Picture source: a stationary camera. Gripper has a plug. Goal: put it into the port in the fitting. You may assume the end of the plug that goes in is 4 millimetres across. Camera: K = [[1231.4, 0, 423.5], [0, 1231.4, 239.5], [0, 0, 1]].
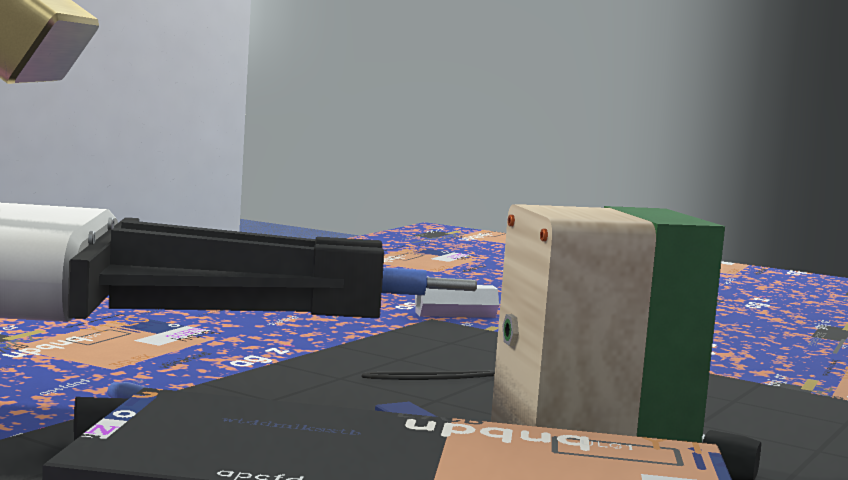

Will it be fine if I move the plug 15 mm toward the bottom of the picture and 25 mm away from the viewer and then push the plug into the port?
Not yet. That move goes the wrong way. Tilt the plug's rear end 2° toward the bottom of the picture and 11° toward the viewer, pivoting on its tip. Move the plug 15 mm toward the bottom of the picture and 25 mm toward the viewer. Then guide it straight in.
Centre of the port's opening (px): [507, 329]
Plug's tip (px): [476, 285]
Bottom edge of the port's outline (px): [507, 336]
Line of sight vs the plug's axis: 83°
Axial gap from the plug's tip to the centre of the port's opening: 3 mm
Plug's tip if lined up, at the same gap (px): [499, 329]
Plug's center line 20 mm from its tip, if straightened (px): [421, 284]
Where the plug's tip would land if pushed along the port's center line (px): [483, 285]
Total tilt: 11°
